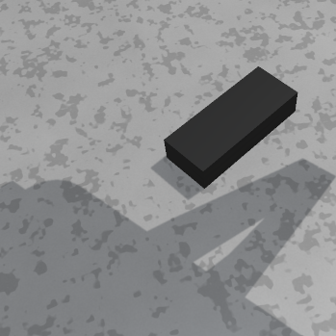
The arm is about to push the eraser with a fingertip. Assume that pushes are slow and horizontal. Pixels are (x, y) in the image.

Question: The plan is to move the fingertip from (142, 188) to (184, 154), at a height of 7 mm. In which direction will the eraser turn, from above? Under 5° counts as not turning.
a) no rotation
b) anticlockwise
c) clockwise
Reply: a
